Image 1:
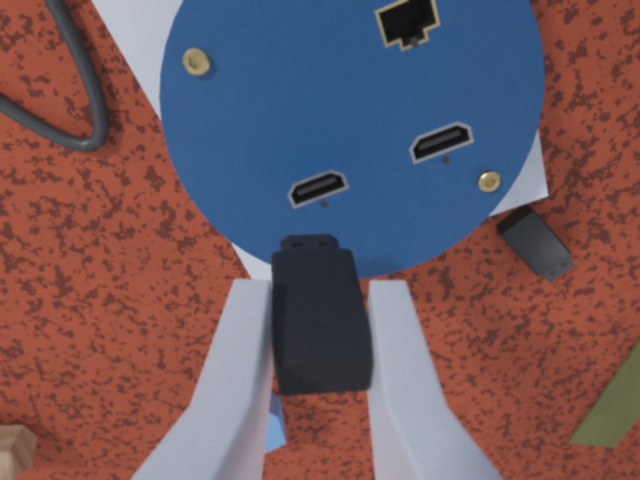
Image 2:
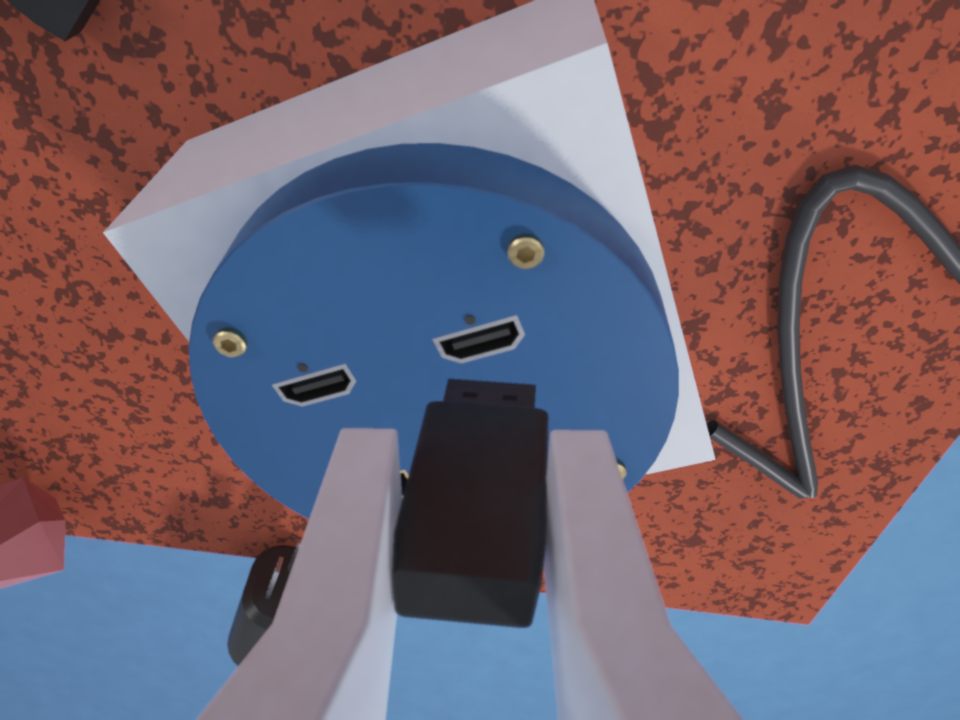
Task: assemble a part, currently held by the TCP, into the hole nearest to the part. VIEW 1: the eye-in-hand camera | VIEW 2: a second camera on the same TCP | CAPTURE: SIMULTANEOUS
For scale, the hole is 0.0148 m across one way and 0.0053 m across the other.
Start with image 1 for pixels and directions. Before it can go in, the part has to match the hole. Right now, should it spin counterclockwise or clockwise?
counterclockwise
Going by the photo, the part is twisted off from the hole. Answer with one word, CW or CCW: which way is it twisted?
CW
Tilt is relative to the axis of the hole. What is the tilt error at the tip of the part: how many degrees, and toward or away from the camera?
6° toward the camera
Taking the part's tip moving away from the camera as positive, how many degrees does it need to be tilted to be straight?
6°
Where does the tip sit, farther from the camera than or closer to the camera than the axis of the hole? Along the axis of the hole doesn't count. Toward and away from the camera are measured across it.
farther
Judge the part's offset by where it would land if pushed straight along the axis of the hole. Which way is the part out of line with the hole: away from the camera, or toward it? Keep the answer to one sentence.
It is out of line away from the camera.
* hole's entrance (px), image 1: x=316, y=187
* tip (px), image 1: x=309, y=241
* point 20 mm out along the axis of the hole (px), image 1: x=319, y=222
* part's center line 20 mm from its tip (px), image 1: x=315, y=297
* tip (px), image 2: x=491, y=391
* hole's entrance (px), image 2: x=480, y=341
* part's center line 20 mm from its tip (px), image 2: x=479, y=477
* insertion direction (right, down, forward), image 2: [0.05, -0.63, 0.77]
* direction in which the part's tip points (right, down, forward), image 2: [0.10, -0.55, 0.83]
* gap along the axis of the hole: 19.9 mm
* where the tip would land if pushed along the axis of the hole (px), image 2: x=495, y=319
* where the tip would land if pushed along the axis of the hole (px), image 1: x=307, y=204
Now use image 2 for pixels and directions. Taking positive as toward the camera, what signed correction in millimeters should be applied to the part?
-5.3 mm
